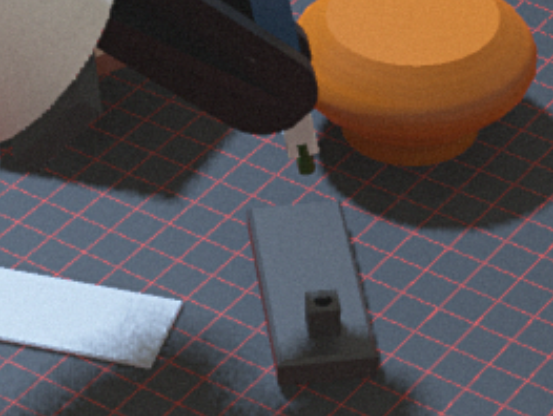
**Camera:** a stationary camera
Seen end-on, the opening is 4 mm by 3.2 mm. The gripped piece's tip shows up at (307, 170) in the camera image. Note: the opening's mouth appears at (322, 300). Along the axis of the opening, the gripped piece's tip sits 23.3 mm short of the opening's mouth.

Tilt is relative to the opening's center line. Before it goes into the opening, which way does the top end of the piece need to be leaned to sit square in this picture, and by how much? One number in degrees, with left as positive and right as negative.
-11°
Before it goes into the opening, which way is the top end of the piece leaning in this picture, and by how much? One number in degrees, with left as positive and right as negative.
11°
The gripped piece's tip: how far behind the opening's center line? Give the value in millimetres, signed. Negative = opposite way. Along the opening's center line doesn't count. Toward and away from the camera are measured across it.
15.4
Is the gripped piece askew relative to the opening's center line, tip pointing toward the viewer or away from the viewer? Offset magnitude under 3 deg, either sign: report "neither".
toward
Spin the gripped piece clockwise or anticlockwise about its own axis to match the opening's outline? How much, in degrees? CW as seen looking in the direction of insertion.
Hard to tell from this view: somewhere between 33 deg clockwise and 10 deg anticlockwise. A closer look or another angle would help.
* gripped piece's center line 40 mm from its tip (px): (271, 9)
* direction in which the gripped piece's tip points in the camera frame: [0.16, 0.85, 0.50]
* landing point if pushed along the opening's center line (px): (307, 255)
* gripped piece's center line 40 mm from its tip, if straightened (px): (307, 16)
